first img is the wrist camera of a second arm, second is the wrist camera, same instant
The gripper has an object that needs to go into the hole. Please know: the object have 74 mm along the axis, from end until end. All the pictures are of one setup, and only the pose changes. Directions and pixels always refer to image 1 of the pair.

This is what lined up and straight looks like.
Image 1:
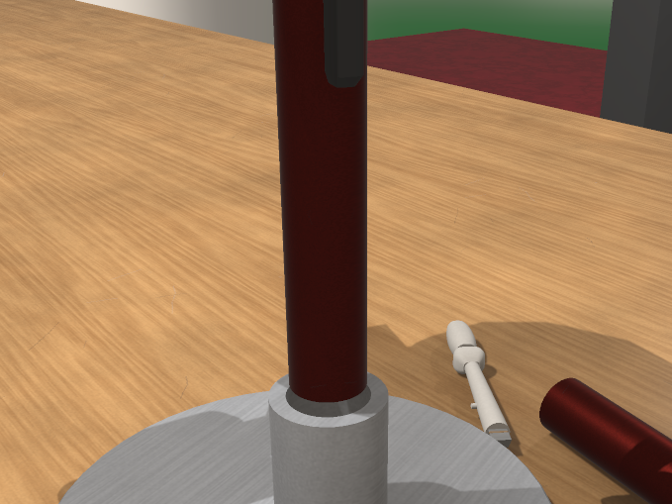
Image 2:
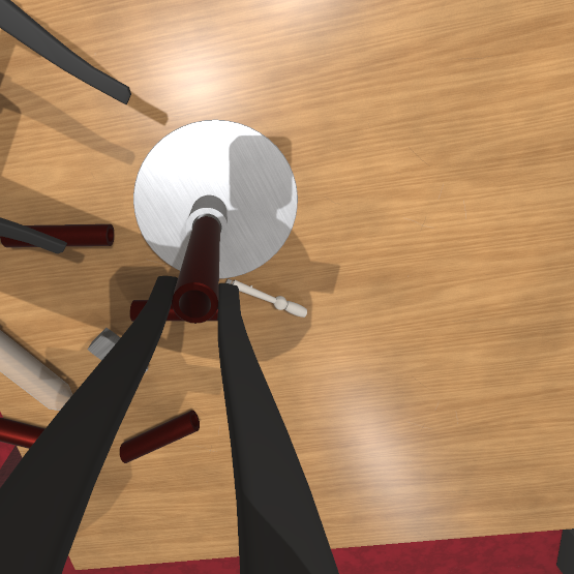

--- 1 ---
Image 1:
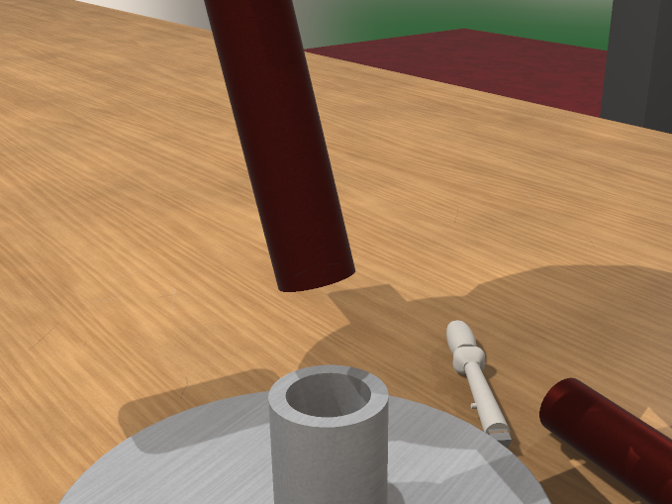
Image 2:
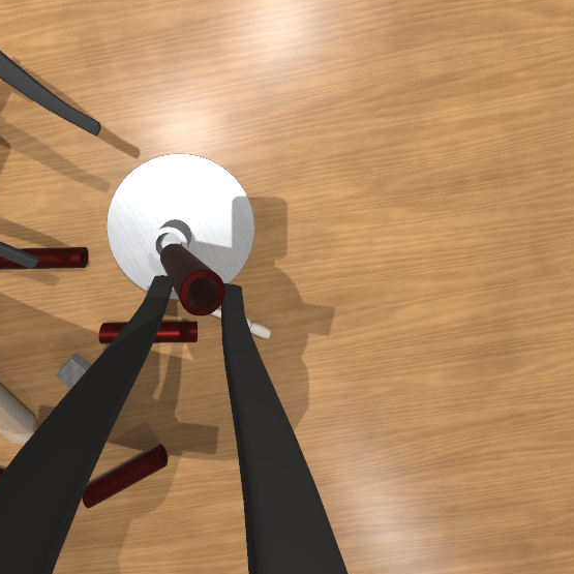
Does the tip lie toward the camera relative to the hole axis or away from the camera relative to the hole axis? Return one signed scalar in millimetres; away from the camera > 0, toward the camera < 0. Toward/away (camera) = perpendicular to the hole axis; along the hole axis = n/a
6
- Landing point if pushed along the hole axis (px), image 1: [319, 378]

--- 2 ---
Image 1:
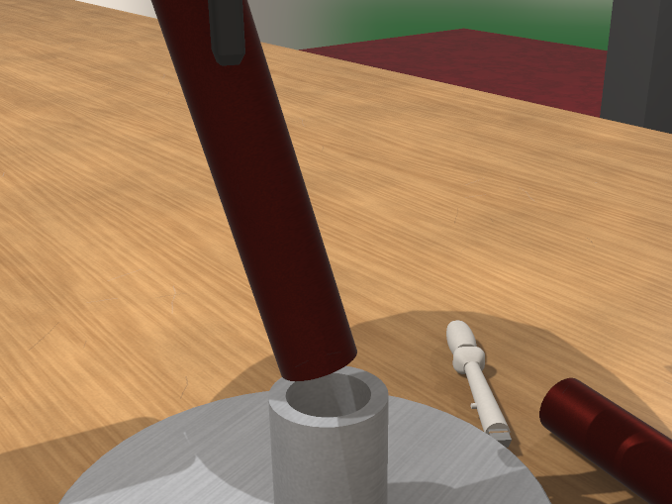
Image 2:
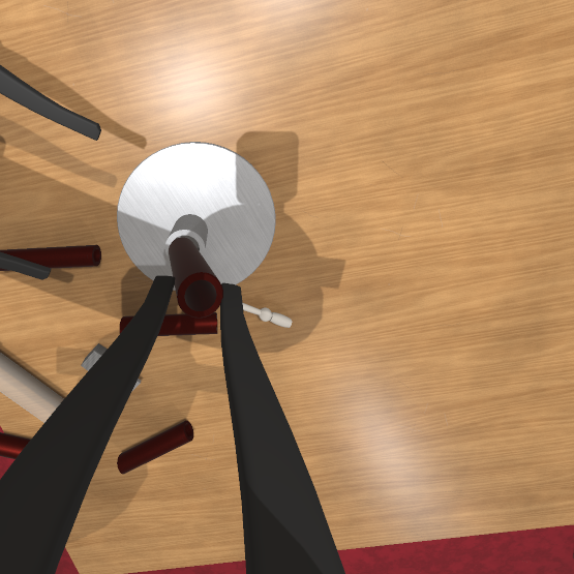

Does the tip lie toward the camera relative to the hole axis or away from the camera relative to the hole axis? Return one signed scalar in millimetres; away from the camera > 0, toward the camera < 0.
-1
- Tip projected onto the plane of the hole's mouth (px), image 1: [320, 398]

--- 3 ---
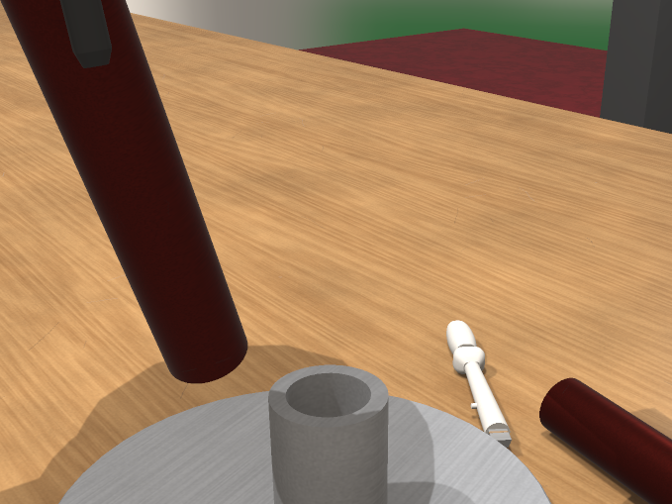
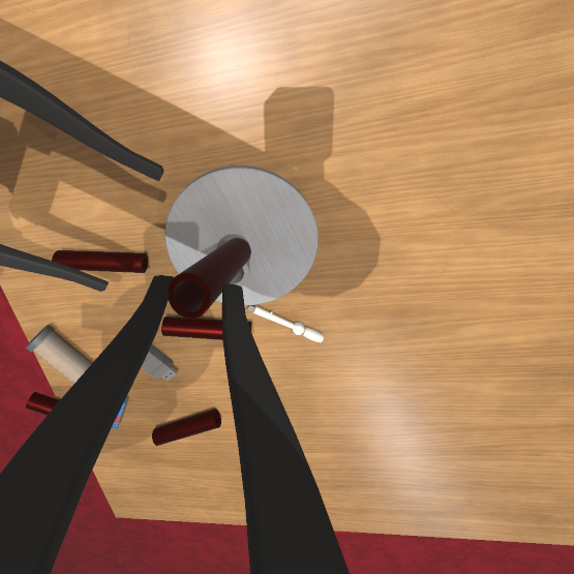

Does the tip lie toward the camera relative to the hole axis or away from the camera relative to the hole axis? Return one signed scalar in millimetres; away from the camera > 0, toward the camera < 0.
-4
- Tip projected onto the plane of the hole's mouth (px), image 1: [212, 411]

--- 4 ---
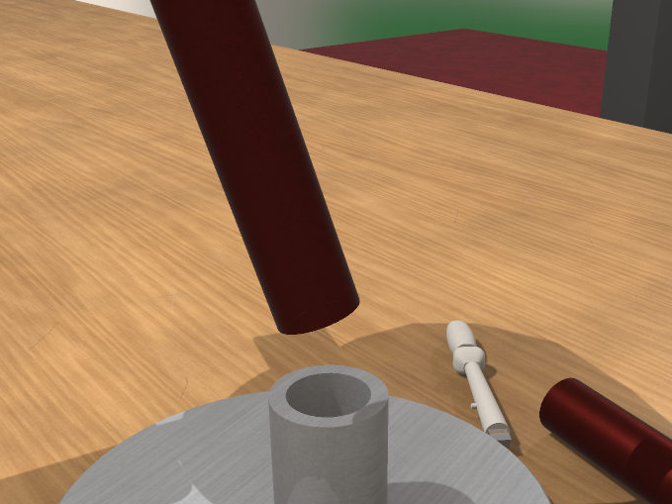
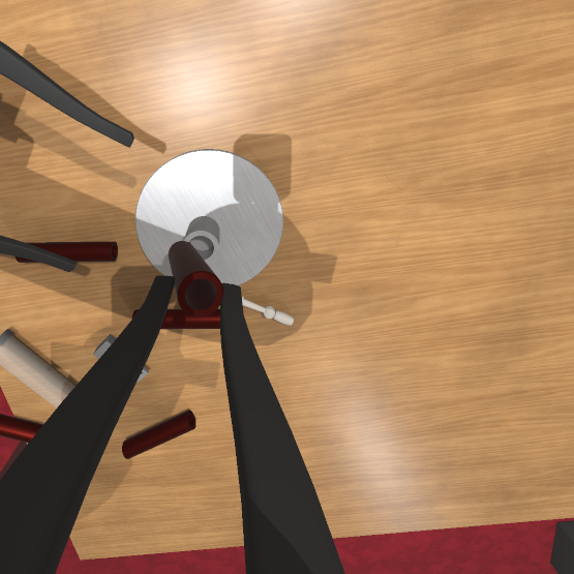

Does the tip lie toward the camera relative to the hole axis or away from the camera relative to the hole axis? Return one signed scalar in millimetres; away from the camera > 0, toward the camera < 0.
-11
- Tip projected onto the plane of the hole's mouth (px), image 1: [321, 423]
